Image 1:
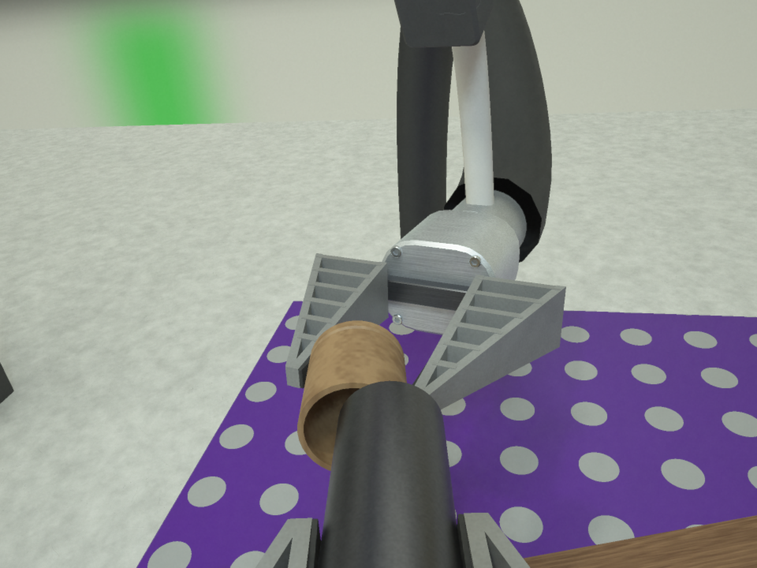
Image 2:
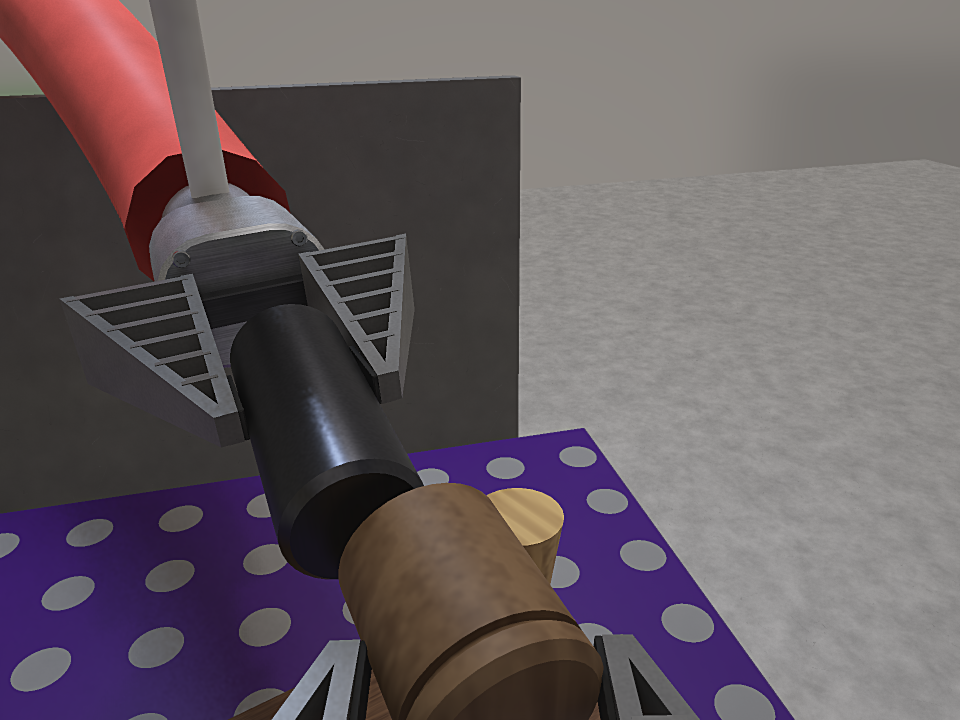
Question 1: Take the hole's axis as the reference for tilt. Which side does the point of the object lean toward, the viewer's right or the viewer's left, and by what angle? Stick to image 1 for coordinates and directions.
The viewer's right, 2°
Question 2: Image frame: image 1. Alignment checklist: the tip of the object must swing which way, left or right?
left
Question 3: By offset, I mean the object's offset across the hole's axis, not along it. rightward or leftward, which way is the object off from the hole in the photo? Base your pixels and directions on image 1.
rightward
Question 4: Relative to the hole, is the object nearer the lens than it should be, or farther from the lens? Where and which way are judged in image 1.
Nearer
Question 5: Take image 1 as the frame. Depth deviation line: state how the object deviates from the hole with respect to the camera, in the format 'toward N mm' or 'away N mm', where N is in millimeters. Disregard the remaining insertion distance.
toward 6.7 mm
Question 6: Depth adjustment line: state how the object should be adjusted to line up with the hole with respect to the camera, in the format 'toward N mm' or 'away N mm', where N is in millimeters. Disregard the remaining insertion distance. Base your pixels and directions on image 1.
away 6.7 mm
